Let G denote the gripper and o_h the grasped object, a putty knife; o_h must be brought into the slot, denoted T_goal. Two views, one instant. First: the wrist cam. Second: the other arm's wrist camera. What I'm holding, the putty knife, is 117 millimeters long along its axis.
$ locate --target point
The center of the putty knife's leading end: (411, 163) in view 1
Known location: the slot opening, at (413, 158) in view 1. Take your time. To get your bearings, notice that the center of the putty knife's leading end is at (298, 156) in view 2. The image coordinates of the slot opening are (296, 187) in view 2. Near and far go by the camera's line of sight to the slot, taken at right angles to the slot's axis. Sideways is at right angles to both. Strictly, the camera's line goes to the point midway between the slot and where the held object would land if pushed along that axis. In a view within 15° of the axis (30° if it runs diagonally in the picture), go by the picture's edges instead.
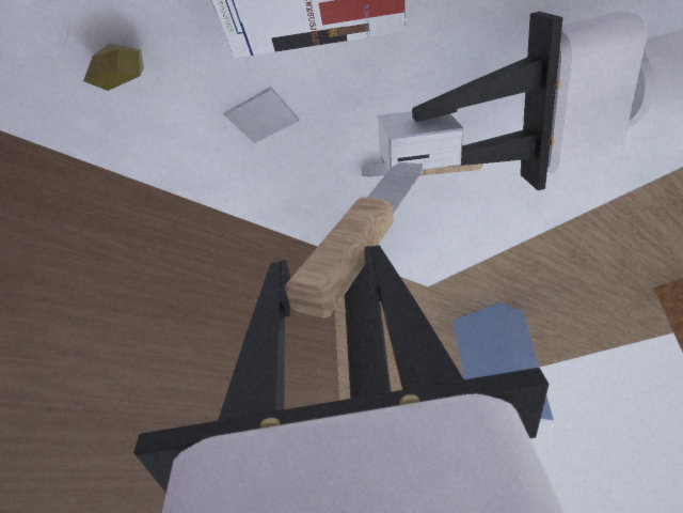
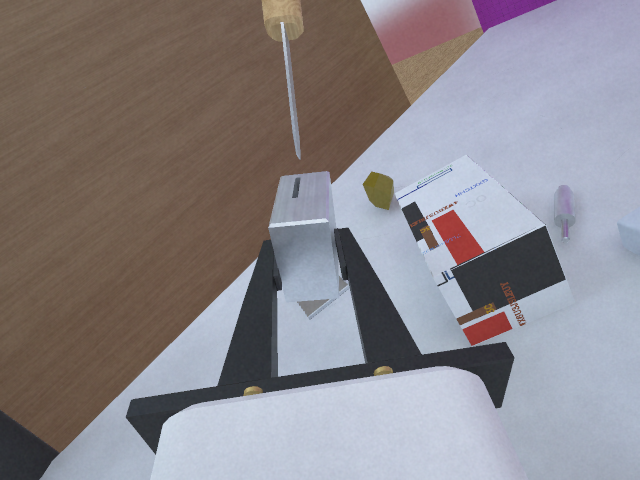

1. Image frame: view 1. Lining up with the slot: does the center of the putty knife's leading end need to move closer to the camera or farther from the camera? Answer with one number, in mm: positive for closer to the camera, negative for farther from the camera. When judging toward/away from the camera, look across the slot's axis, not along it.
-4

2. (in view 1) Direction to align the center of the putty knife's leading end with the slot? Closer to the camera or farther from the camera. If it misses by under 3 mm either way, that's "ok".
Farther

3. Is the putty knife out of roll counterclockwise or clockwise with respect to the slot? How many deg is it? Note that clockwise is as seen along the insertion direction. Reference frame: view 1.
3° counterclockwise

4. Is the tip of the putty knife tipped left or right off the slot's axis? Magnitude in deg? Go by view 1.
28° right

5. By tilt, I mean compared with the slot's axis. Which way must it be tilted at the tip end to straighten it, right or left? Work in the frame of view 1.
left
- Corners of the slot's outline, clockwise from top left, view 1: (397, 158), (429, 154), (429, 157), (397, 161)
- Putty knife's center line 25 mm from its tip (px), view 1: (395, 184)
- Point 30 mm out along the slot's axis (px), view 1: (426, 181)
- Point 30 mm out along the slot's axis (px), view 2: (283, 115)
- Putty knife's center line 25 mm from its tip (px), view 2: (291, 95)
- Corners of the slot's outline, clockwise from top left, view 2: (295, 177), (300, 177), (297, 197), (291, 198)
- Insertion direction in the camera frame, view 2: [0.13, 0.82, 0.56]
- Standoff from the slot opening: 12 mm
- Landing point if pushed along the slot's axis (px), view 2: (302, 182)
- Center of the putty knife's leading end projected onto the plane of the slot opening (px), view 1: (406, 154)

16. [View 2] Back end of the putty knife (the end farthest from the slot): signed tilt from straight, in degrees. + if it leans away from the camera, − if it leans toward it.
31°

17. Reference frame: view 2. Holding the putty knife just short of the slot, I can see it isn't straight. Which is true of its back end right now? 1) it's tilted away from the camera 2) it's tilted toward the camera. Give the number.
1
